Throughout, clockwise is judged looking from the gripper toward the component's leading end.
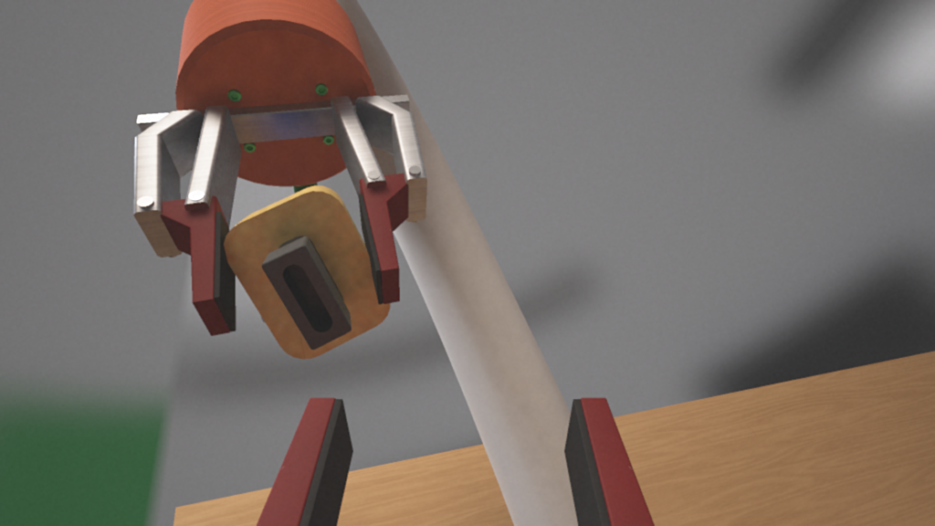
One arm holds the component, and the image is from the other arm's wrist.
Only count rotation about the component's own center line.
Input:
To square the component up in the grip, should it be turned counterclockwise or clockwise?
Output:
Counterclockwise
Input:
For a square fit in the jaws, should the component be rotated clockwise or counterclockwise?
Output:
Counterclockwise
